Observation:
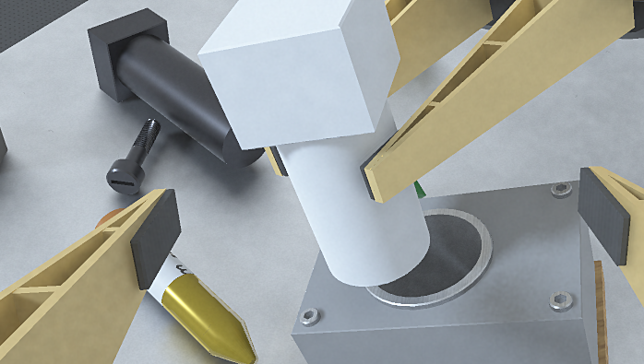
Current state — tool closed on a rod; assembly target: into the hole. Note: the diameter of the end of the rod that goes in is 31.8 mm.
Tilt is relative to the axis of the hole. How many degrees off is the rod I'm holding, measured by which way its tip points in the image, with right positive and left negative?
-2.0°
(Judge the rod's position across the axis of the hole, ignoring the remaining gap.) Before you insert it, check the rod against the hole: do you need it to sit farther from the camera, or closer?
Farther
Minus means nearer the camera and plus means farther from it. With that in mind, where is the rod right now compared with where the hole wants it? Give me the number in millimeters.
-3.0 mm
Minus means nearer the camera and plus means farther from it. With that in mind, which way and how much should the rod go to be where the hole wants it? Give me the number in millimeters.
+3.0 mm
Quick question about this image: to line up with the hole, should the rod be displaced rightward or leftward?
It should be displaced rightward.
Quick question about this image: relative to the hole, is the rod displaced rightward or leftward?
It's displaced leftward.
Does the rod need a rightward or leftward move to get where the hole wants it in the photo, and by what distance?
Rightward, 12.6 mm
